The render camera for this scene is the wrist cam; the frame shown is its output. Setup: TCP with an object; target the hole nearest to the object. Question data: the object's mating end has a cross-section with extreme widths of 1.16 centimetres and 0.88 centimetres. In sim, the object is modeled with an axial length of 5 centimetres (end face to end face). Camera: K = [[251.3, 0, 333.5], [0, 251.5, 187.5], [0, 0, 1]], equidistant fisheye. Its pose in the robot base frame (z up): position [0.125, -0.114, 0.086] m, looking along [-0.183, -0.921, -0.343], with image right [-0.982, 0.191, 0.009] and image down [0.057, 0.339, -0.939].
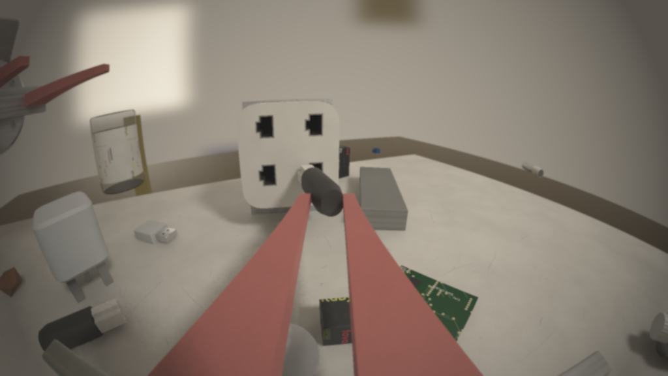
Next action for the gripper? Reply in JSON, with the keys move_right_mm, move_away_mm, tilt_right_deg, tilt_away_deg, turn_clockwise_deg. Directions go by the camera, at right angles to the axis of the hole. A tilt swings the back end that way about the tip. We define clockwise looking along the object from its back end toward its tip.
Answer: {"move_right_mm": 5.9, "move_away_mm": 1.9, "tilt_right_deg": -8, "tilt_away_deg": -1, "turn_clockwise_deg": 1}
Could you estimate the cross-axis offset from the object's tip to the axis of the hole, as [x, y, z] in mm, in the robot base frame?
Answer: [-6.2, 0.0, 0.0]
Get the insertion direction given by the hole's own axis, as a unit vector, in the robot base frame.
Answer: [0.00, -1.00, 0.00]
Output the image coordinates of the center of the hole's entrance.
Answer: (316,172)
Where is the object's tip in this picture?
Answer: (306,174)
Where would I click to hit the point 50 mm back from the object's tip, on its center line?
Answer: (332,203)
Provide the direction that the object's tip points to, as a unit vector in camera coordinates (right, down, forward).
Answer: [-0.32, -0.30, 0.90]
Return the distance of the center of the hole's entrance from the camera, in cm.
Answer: 15.5 cm
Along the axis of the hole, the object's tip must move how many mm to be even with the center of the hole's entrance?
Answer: 1.9 mm
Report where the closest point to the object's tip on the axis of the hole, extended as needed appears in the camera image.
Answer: (316,173)
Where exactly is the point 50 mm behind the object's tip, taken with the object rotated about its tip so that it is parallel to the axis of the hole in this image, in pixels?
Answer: (317,208)
